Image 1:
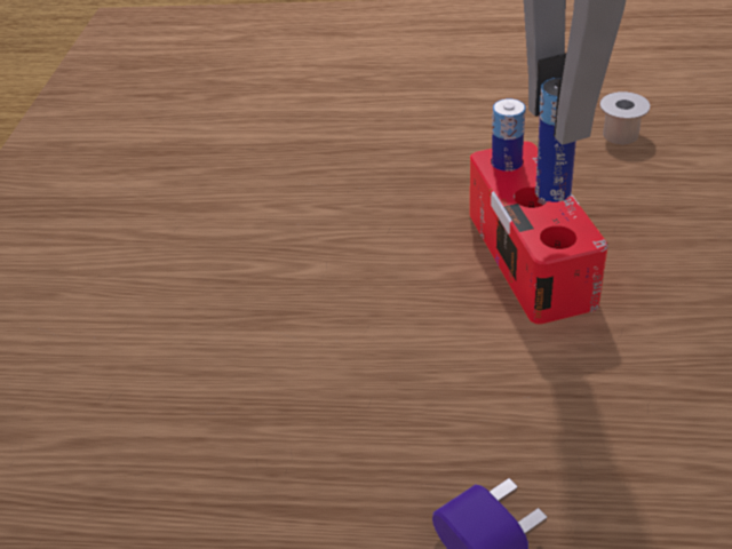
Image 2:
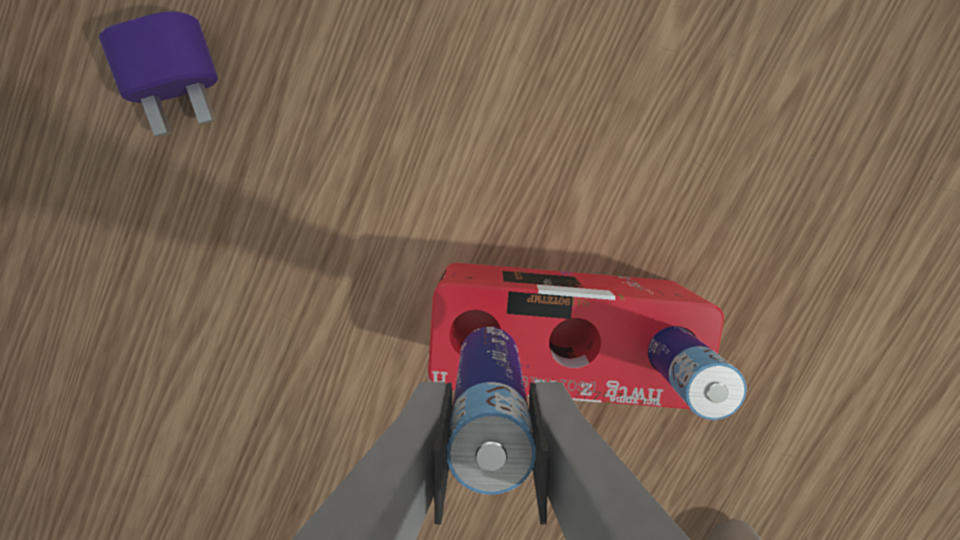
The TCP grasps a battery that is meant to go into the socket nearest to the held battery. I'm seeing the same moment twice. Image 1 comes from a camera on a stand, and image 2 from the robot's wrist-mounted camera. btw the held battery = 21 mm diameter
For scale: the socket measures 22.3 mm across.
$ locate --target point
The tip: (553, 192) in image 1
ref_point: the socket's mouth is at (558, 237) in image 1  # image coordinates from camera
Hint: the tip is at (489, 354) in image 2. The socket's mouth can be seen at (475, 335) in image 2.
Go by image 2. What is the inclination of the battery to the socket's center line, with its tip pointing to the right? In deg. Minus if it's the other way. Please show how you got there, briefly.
Tip at (489, 354)
50 mm back along its center line: (490, 415)
If it were straight, that would be at (488, 416)
The difference has a component of 1.7 px to the right
At about 3.71 px/mm, that's 1.7 / 3.71 = 0.5 mm
Its back end leans asin(0.5 / 50) = 1° that way, so its tip points to the left
Answer: -1
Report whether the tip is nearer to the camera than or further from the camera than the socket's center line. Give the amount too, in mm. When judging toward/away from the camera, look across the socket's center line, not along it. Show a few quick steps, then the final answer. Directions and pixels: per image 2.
Image 2: tip at (489, 354), socket at (475, 335)
Image 1: tip at (553, 192), socket at (558, 237)
Let g be the gap along the axis, d the offset away from image 2's camera, and s the offset to the right in image 2
s ≈ 5.8 mm
In image 2 it looks 6.4 mm out along the axis: 0.3 g + 0.95 d - 0.04 s = 6.4
In image 1 it looks 26.3 mm out along the axis: 0.77 g + 0.31 d + 0.56 s = 26.3
Solving: g = 31.1 mm, d = -2.8 mm
Answer: nearer, 2.8 mm
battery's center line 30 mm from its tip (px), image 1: (556, 149)
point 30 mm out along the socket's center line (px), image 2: (473, 359)
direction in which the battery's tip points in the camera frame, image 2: [-0.01, -0.18, 0.98]
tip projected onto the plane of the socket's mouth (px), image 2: (489, 329)
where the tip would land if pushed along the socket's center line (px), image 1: (549, 232)
